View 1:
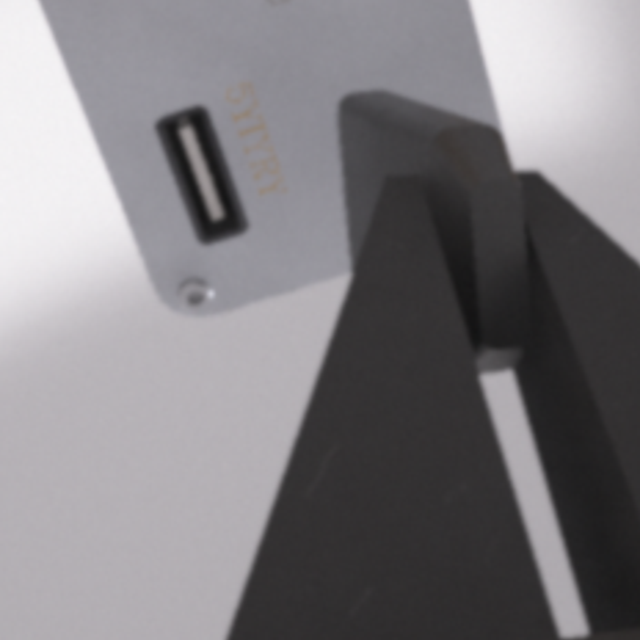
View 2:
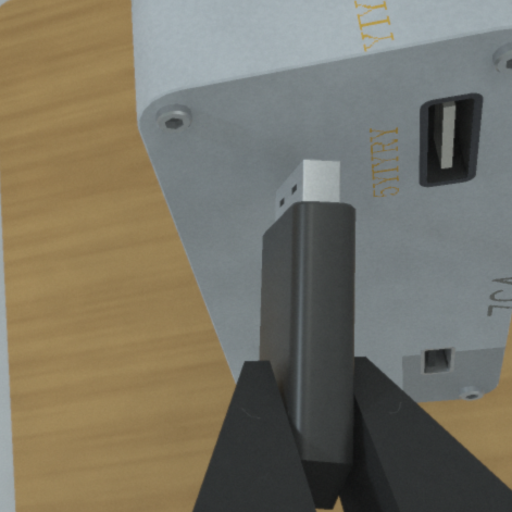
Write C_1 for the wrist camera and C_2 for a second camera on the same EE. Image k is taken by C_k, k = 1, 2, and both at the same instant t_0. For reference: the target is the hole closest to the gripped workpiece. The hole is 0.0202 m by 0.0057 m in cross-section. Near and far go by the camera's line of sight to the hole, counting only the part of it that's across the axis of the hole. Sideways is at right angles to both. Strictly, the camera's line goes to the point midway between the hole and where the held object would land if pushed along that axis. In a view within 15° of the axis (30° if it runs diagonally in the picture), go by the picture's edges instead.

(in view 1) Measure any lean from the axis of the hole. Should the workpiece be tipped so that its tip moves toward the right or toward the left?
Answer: Its tip should move toward the right.

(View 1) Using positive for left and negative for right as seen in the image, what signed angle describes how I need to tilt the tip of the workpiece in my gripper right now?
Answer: -10°

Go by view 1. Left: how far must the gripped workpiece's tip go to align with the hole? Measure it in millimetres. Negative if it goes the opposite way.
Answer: 19.6

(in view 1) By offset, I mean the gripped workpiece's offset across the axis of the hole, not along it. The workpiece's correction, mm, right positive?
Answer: -19.6 mm

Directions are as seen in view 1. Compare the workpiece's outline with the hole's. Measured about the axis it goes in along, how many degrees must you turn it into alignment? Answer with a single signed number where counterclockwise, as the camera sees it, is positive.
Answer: +16 degrees

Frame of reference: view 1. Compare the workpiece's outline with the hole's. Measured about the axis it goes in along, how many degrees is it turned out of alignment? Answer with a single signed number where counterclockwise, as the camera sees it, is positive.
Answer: -16 degrees

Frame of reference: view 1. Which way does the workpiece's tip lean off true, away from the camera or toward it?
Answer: Away

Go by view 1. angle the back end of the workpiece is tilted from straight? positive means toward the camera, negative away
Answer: +18°

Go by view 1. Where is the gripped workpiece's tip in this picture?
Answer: (357, 180)

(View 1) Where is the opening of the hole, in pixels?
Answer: (202, 177)

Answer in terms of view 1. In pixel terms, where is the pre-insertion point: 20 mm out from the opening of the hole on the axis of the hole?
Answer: (225, 259)

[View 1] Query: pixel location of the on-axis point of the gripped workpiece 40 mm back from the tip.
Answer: (479, 251)

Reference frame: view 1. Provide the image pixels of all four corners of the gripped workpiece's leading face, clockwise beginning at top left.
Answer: (333, 112), (369, 108), (380, 249), (345, 253)

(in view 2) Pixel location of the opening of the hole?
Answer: (449, 143)

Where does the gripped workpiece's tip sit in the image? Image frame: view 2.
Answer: (306, 176)

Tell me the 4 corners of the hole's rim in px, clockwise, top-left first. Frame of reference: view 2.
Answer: (428, 105), (474, 97), (467, 177), (426, 183)

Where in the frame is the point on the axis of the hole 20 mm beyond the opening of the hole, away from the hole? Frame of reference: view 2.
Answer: (479, 265)

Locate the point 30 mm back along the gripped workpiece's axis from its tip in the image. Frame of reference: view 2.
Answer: (301, 387)

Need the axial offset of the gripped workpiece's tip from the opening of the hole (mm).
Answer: 5.1 mm

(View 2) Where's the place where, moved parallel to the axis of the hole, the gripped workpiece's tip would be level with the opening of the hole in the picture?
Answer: (301, 147)

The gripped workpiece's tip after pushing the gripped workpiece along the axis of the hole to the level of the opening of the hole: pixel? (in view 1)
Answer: (347, 162)

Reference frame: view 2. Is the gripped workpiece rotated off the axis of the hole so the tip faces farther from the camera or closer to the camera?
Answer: closer

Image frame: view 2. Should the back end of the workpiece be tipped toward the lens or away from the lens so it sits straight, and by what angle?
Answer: Toward the lens, 18°

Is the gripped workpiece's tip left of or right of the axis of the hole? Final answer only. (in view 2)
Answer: left

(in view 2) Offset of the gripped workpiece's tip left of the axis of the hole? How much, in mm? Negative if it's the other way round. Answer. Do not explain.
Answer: 19.3

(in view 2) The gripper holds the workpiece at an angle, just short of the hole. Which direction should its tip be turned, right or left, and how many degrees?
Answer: Left, 10 degrees

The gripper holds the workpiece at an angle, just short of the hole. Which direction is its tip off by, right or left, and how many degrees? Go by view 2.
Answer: Right, 10 degrees
